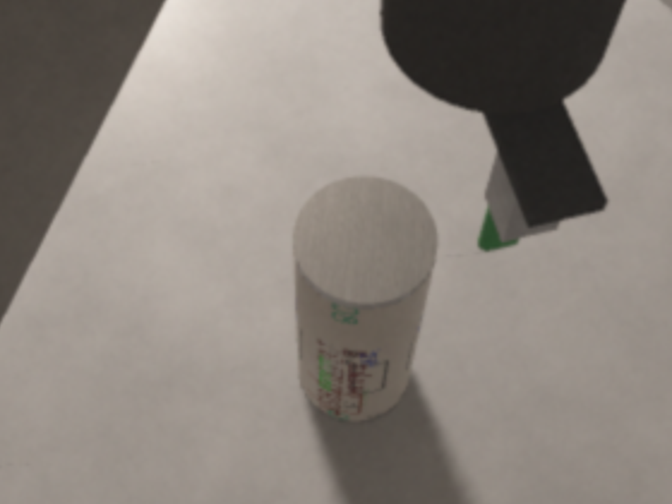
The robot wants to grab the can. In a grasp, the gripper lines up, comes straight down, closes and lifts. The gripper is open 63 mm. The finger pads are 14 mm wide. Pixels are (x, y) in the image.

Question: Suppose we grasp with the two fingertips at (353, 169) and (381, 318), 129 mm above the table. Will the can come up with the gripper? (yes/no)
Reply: yes
